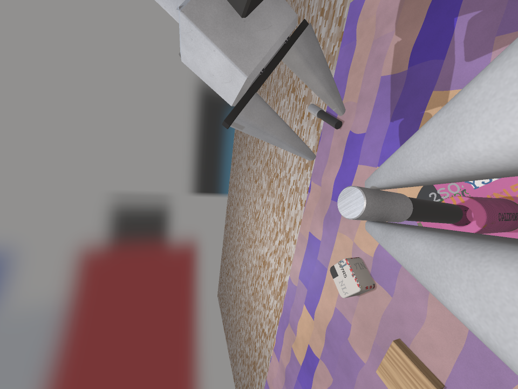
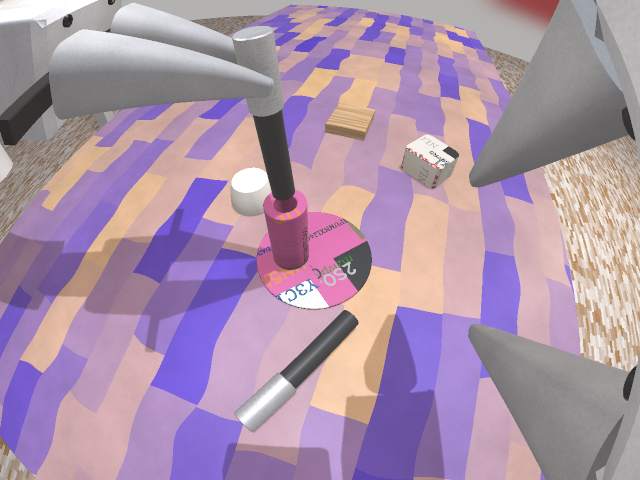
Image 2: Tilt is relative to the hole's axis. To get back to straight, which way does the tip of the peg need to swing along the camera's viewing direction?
Toward the camera
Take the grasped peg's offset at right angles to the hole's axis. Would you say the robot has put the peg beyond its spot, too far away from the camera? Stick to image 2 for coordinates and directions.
No
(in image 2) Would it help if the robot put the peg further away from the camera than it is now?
Yes
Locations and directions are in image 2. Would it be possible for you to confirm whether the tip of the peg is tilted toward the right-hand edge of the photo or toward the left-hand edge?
It is tilted toward the right-hand edge.
